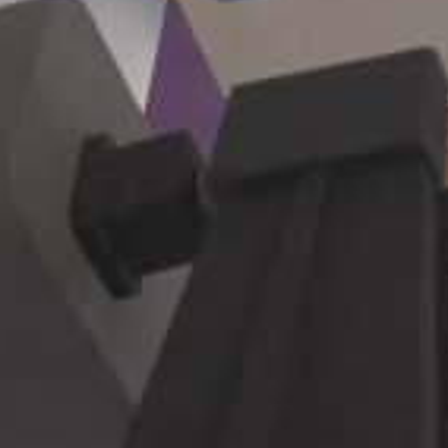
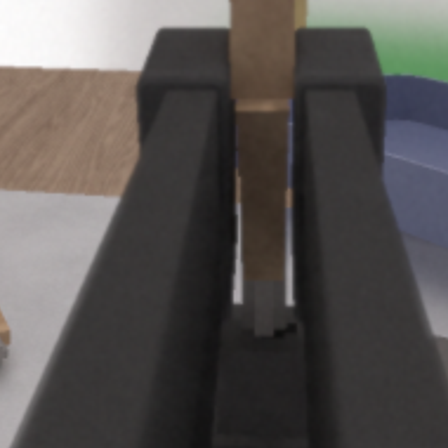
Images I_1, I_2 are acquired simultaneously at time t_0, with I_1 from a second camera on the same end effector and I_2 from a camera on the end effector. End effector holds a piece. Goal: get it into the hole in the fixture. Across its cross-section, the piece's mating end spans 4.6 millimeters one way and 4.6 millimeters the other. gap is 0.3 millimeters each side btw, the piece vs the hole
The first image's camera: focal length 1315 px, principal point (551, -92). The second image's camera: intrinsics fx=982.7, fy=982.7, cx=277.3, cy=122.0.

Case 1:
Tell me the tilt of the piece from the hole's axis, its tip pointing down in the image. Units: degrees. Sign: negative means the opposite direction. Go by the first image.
-4
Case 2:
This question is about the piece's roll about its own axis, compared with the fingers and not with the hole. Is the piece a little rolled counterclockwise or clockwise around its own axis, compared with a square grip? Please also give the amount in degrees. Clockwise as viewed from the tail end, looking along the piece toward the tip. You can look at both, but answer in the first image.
counterclockwise, 1°
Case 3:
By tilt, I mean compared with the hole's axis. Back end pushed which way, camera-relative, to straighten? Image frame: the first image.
Away from the camera.
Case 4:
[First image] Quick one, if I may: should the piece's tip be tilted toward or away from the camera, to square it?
Toward
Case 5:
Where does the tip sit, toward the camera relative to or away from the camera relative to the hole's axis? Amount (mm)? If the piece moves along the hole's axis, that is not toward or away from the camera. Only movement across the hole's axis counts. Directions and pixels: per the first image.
toward, 1.4 mm
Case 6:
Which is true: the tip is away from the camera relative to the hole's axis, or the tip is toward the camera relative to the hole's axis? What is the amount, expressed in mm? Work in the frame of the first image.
toward, 1.4 mm
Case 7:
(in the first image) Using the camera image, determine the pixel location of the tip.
(204, 192)
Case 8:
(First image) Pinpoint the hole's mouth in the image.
(200, 192)
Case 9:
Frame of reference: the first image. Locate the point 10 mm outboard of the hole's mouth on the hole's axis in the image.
(282, 170)
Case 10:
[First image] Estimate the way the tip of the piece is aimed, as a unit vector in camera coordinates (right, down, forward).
[-0.97, 0.21, 0.14]
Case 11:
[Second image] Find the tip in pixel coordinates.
(264, 323)
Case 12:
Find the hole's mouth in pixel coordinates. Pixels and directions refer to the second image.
(272, 327)
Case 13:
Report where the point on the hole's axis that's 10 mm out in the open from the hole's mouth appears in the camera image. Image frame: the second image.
(276, 238)
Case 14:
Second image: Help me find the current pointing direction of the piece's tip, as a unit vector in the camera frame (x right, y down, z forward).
[0.00, 0.92, 0.38]
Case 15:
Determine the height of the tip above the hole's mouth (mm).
0.9 mm
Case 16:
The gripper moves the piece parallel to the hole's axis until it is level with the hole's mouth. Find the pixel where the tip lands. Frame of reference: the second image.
(264, 331)
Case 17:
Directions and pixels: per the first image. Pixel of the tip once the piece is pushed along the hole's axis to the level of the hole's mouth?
(196, 194)
